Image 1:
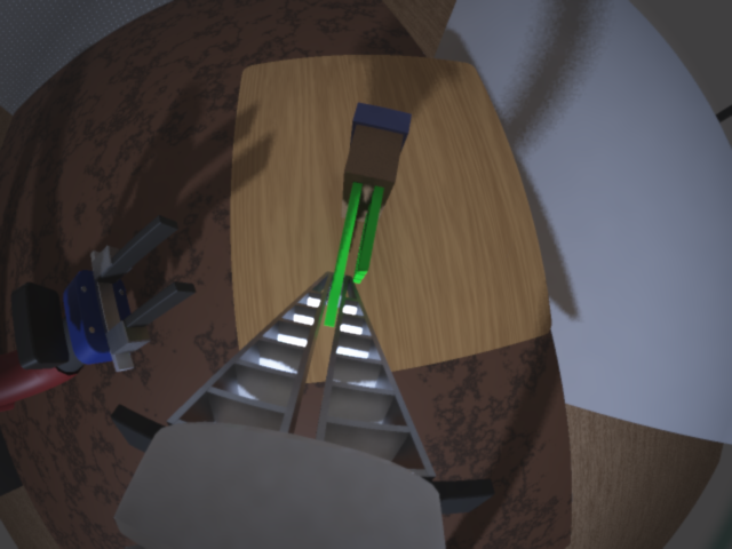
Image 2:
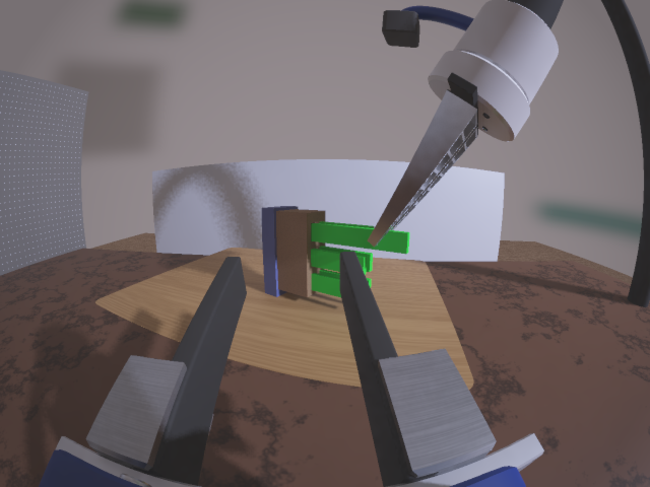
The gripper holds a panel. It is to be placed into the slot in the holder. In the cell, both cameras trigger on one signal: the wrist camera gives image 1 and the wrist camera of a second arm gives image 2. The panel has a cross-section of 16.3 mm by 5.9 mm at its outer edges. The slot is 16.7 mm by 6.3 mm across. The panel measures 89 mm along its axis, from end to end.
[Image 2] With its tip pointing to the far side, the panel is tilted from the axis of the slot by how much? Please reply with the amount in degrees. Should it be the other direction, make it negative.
0
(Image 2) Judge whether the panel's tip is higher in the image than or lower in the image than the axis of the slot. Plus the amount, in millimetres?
0.1 mm lower
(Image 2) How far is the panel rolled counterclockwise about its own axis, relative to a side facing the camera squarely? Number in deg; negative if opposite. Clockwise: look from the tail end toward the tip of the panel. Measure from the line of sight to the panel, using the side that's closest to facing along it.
11
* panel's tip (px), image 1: (357,188)
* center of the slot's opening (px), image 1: (357,187)
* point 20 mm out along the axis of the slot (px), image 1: (350,215)
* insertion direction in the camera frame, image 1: [0.18, -0.97, 0.17]
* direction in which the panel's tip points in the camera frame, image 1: [0.18, -0.97, 0.17]
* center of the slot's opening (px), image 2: (312,231)
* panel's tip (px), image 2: (313,232)
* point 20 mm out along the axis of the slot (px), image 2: (331,233)
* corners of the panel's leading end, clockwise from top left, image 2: (311,223), (314,222), (314,240), (311,241)
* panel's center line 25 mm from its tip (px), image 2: (336,234)
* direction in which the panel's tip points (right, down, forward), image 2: [-0.84, -0.12, 0.52]
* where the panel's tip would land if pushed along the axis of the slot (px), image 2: (312,232)
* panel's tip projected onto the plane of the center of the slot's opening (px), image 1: (357,188)
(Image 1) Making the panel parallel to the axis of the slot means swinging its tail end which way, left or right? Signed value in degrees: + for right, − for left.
0
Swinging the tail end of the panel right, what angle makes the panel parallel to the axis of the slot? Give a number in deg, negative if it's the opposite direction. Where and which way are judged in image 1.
0
